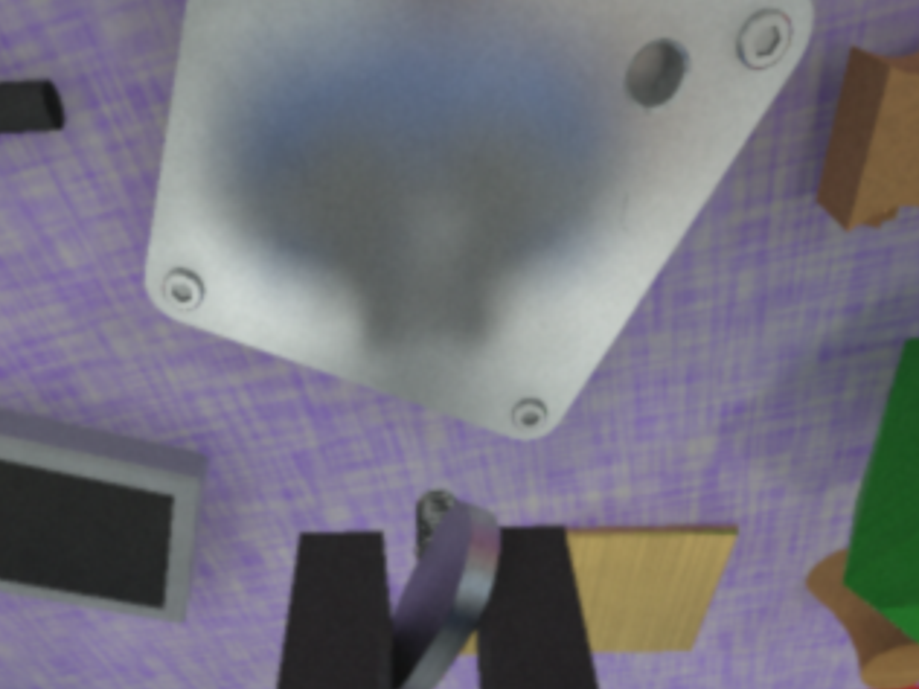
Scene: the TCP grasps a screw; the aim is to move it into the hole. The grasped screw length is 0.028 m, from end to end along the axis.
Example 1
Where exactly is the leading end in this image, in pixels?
[437, 504]
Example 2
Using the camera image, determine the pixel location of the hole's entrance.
[657, 77]
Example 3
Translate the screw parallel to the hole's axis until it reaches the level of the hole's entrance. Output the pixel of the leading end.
[433, 402]
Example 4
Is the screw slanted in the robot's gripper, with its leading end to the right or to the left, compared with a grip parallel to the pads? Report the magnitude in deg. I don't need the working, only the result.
Right, 1°
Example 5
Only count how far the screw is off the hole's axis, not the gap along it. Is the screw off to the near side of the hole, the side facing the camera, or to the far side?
far
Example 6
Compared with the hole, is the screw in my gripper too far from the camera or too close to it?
It's too far from the camera.
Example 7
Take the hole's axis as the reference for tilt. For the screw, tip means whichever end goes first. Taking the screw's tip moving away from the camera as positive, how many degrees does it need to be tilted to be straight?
-4°
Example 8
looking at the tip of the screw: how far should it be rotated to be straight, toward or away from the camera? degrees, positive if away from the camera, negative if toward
-4°
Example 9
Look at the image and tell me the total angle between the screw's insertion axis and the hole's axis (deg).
4°
